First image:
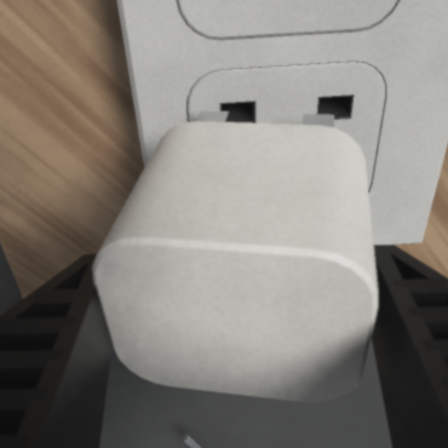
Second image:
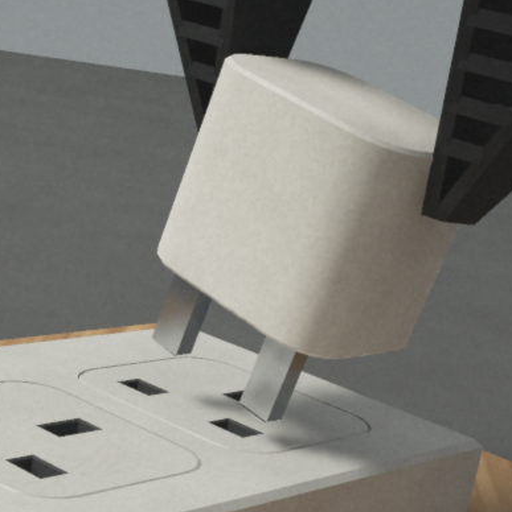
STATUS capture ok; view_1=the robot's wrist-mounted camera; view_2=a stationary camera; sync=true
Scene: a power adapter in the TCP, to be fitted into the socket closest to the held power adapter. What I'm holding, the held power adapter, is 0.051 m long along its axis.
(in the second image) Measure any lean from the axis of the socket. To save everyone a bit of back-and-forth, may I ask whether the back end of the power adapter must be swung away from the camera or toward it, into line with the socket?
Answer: Away
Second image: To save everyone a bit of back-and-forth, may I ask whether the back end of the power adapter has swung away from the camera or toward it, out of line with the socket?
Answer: Toward
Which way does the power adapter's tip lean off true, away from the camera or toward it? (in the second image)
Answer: Away
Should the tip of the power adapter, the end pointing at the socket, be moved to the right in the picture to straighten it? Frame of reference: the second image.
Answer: Yes
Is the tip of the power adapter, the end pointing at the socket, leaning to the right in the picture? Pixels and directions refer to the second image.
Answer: No
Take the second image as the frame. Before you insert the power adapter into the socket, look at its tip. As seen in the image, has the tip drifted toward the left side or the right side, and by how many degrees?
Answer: The left side, 10 degrees
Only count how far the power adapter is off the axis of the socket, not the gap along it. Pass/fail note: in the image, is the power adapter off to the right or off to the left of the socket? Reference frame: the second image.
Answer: Off to the right
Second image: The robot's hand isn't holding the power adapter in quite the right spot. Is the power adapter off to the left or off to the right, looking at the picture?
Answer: It's off to the right.
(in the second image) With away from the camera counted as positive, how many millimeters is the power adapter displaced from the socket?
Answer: -4 mm
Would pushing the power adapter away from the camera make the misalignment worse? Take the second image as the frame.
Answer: No
